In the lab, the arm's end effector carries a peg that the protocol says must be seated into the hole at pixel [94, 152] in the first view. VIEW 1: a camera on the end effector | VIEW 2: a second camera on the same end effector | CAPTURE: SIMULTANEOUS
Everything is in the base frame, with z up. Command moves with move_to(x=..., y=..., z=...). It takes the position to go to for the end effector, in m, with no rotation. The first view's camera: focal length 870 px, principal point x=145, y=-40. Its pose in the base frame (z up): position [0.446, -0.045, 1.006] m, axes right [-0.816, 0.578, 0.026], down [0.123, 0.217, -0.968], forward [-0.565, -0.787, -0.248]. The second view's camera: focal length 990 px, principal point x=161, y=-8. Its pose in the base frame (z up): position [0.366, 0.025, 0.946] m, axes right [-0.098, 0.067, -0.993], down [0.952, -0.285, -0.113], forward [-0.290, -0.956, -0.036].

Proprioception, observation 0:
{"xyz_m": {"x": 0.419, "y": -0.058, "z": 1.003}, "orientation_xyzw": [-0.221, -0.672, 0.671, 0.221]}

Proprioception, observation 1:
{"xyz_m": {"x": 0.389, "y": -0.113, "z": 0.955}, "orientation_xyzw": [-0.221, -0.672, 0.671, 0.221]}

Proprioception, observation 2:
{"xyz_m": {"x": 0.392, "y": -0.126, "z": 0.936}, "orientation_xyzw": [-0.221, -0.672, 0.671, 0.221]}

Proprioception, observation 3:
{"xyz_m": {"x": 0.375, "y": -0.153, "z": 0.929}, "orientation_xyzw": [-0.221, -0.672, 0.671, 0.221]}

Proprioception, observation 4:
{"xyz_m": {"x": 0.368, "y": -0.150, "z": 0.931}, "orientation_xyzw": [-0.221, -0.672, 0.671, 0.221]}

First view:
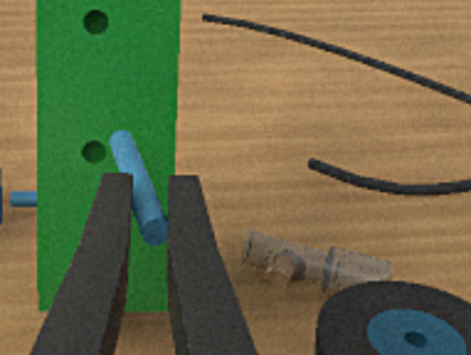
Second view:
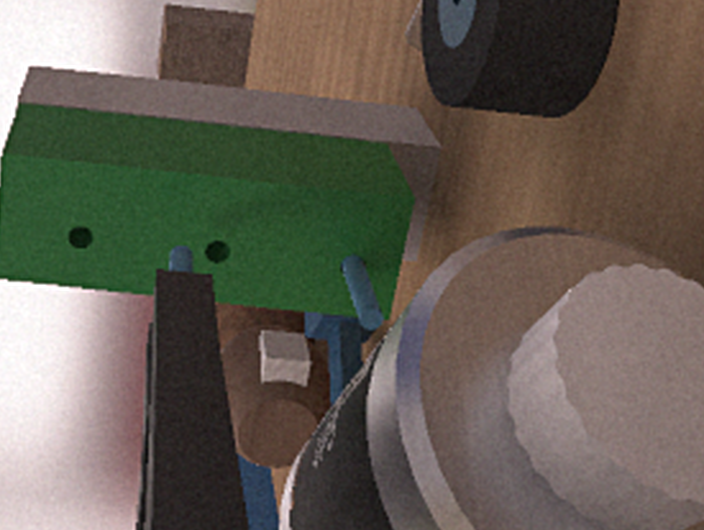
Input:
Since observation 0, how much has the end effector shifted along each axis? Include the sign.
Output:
{"x": -0.051, "y": -0.092, "z": -0.072}
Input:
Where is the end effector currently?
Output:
{"x": 0.368, "y": -0.150, "z": 0.931}
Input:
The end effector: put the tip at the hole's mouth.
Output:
move_to(x=0.366, y=-0.163, z=0.922)
